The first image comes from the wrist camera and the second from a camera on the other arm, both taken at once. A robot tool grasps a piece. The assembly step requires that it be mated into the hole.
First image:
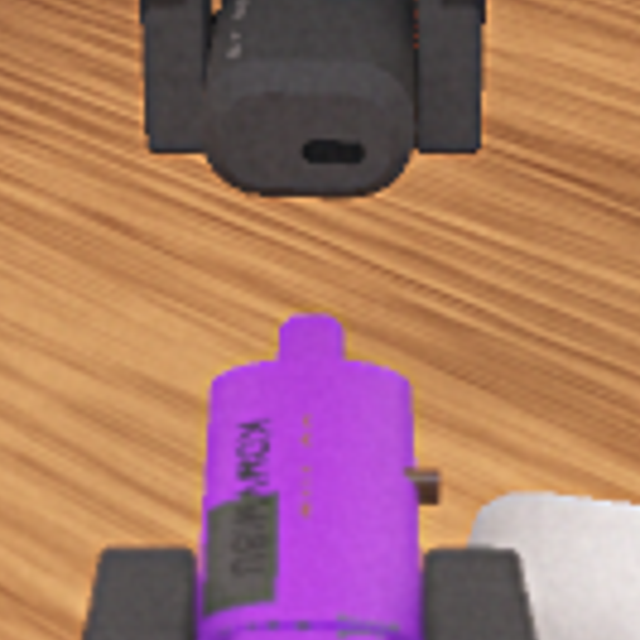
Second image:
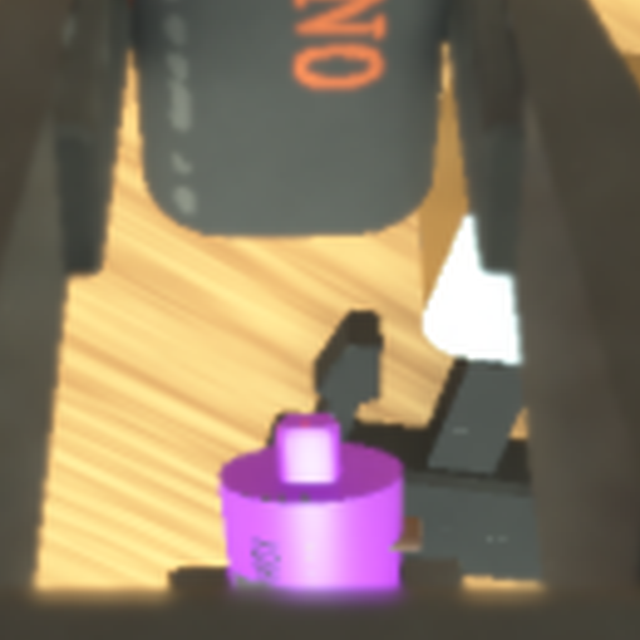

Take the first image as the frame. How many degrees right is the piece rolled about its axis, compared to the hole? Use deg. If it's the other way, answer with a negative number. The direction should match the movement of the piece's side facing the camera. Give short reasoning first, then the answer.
Across its tip, its midline runs from (287, 322) to (335, 322)
Matched to the hole, that would run from (287, 322) to (335, 322)
So it's rolled about 0°
Answer: 0
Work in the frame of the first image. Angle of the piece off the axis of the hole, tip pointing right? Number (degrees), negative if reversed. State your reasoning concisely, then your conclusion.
Tip at (311, 322)
30 mm back along its center line: (309, 578)
If it were straight, that would be at (293, 566)
The difference has a component of 17.0 px right
At about 14.72 px/mm, that's 17.0 / 14.72 = 1.2 mm
Its back end leans asin(1.2 / 30) = 2° that way, so its tip points left
Answer: -2
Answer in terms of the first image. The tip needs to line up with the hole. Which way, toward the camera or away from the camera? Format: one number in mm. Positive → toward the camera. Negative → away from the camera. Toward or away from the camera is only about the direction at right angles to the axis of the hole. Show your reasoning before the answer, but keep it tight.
The first image: tip at (311, 322), hole at (333, 152)
The second image: tip at (307, 420), hole at (324, 163)
Let g be the gap along the axis, d the offset away from the first image's camera, and s the offset to the right in the first image
s ≈ -0.9 mm
In the first image it looks 13.1 mm out along the axis: 0.47 g + 0.88 d = 13.1
In the second image it looks 20.4 mm out along the axis: 0.63 g - 0.77 d - 0.08 s = 20.4
Solving: g = 30.5 mm, d = -1.4 mm
Answer: -1.4
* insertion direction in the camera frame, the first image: [0.04, -0.68, 0.73]
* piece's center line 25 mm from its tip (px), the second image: (314, 561)
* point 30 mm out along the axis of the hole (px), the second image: (317, 400)
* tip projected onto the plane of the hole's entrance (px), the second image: (312, 181)
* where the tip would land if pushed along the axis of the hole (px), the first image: (324, 137)
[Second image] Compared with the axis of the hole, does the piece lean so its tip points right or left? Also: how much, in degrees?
left, 2°
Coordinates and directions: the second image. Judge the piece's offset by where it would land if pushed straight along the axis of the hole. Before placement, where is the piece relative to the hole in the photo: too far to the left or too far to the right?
It's too far to the left.
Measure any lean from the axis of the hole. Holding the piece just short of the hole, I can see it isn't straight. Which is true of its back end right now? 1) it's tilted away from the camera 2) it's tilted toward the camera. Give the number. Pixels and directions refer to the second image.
1
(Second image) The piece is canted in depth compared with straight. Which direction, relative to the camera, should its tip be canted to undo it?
Away from the camera
